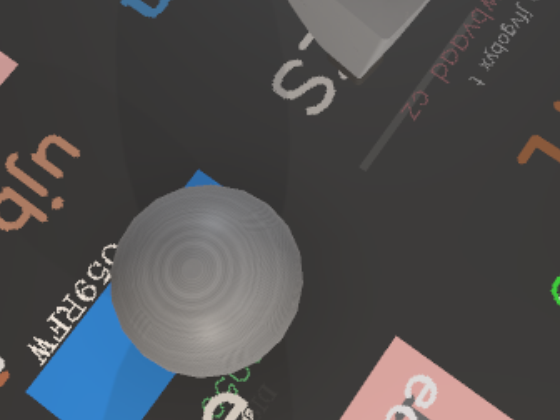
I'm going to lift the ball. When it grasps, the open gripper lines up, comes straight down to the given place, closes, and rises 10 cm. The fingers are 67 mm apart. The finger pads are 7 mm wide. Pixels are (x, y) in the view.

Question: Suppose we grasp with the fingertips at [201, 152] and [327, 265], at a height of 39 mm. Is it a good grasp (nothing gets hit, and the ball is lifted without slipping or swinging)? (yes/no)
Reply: no
